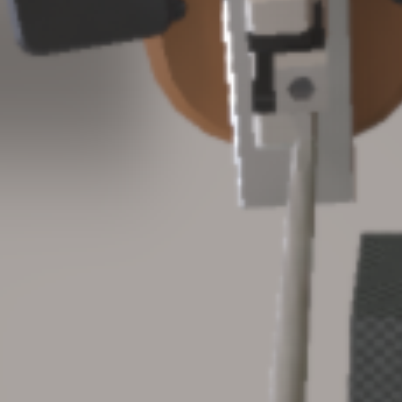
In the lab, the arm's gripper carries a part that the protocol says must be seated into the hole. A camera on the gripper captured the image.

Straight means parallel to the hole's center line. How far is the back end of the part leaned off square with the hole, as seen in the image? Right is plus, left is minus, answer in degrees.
-2°

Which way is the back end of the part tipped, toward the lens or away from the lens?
Toward the lens

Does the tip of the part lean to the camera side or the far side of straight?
It leans to the far side, by 3°.

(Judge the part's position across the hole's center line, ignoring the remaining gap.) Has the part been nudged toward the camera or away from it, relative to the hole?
Away from it
